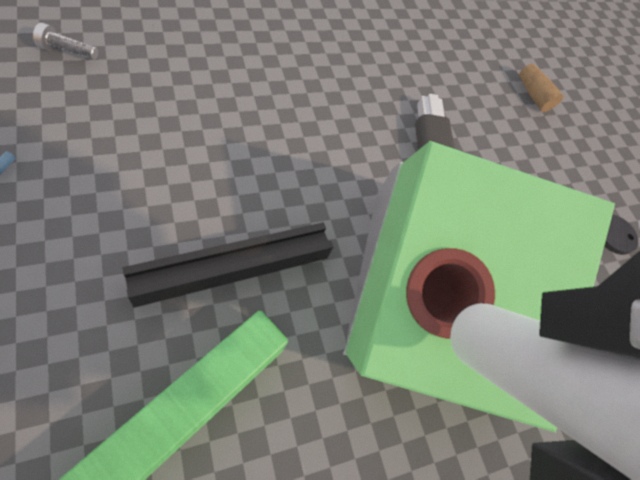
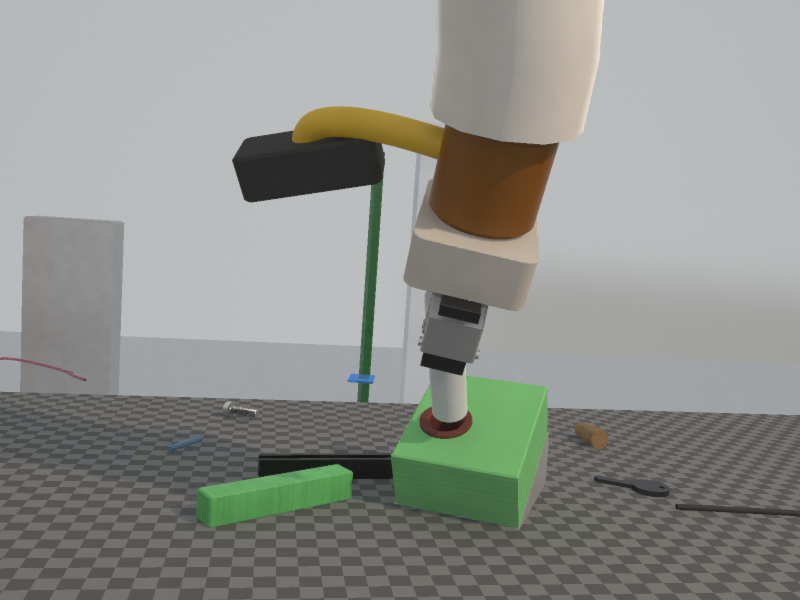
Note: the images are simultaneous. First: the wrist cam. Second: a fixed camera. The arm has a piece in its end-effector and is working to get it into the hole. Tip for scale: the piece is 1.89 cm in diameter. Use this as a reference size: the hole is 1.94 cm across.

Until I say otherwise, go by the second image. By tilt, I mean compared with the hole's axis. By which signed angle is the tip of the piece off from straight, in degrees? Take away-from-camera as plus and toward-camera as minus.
+4°

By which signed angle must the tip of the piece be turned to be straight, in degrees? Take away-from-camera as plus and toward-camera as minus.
-4°

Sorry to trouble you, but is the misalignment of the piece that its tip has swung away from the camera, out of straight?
Yes

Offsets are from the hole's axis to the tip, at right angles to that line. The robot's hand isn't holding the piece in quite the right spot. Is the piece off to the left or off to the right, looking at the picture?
It's off to the right.

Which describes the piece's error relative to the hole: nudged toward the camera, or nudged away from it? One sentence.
It's nudged toward the camera.
